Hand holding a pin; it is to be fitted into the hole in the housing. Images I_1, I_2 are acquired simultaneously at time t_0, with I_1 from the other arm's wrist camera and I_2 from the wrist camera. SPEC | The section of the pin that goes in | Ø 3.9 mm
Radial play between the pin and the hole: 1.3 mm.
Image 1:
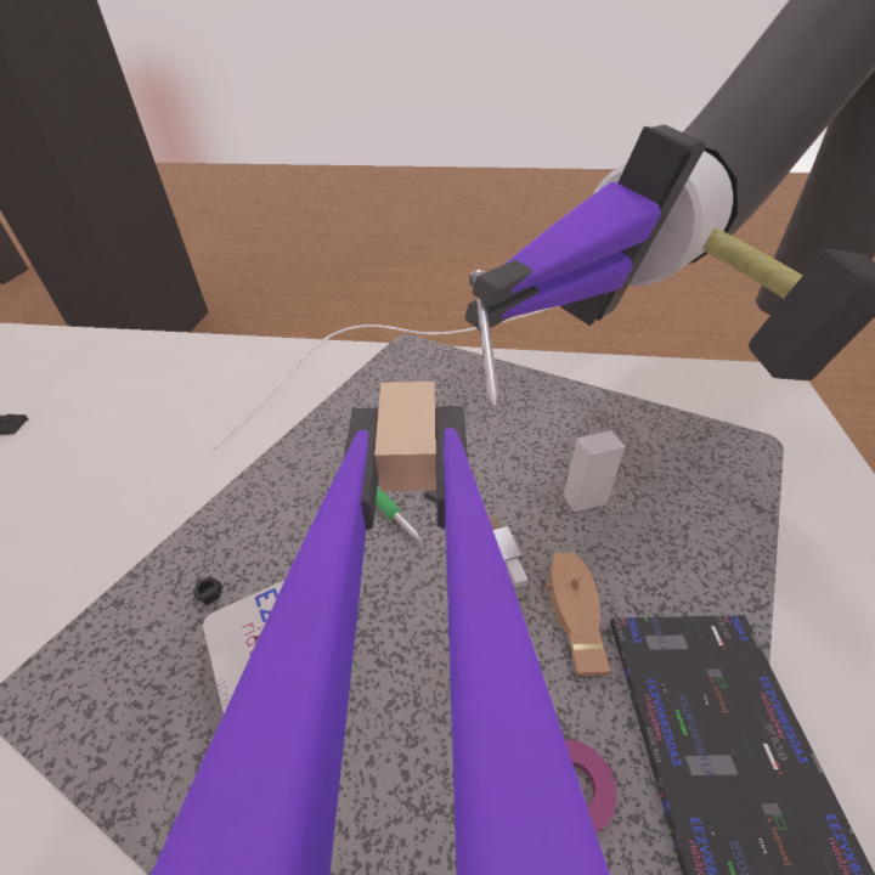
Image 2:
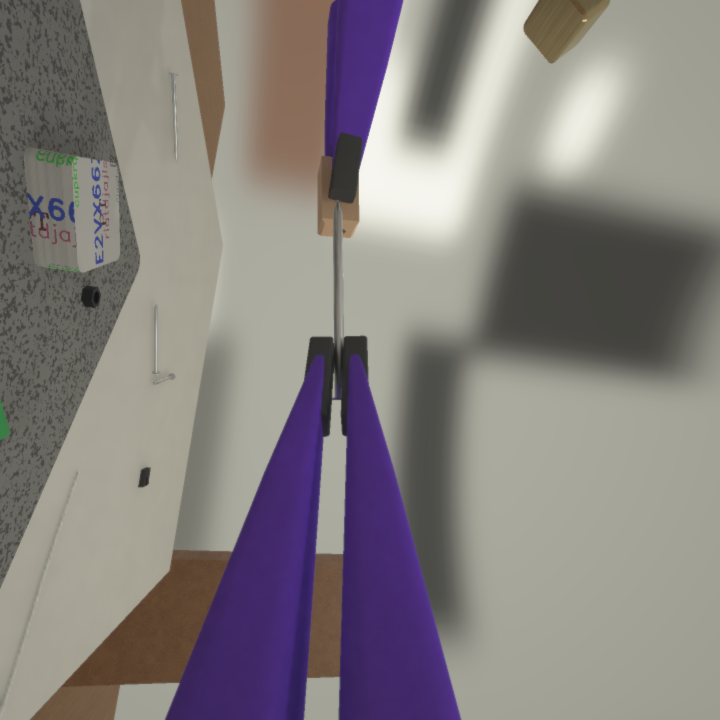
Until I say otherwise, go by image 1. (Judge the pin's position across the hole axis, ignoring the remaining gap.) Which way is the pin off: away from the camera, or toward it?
away

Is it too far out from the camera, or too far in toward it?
Too far out from the camera, 7 mm.
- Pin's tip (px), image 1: (494, 406)
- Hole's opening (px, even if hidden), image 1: (407, 397)
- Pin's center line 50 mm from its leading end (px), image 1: (483, 319)
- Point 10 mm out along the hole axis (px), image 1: (408, 377)
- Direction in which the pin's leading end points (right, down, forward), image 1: [0.01, 0.76, -0.65]
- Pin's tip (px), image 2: (337, 200)
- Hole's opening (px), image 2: (338, 231)
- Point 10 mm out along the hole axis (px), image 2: (339, 251)
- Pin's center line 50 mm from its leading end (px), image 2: (338, 321)
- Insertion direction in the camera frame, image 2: [-0.02, -0.99, 0.11]
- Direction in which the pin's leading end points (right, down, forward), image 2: [-0.02, -0.99, 0.11]
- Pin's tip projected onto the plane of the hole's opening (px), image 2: (337, 199)
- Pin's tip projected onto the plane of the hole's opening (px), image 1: (494, 407)
